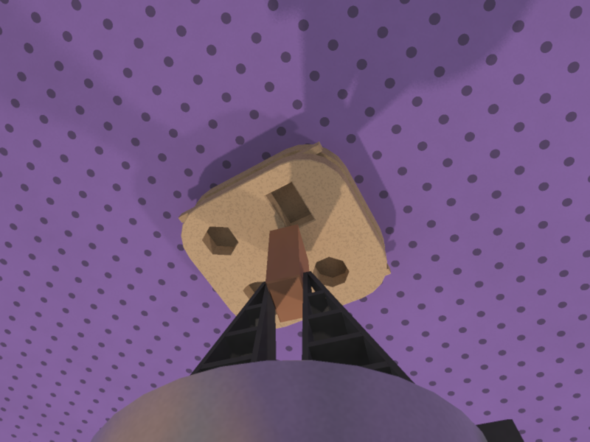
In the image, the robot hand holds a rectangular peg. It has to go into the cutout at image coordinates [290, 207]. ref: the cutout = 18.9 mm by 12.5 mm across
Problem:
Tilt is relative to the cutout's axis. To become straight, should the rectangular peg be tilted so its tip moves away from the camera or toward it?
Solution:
It should be tilted so its tip moves toward the camera.
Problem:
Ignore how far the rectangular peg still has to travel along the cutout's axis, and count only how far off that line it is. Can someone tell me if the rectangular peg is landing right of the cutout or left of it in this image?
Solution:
It's landing right of it.
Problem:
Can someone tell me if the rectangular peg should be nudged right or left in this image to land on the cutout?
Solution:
It should be nudged left.
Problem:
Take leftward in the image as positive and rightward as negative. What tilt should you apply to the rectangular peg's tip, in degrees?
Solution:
-7°
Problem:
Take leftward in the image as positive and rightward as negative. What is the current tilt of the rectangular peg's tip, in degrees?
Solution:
7°
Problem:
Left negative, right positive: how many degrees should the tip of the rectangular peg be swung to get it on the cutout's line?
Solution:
7°
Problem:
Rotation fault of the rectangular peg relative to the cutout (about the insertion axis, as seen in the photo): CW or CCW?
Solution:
CW
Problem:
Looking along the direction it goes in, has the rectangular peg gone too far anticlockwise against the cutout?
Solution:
No
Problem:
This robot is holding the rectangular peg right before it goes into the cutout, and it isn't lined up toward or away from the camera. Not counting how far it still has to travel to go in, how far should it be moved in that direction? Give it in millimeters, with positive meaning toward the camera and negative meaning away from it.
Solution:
+15.3 mm
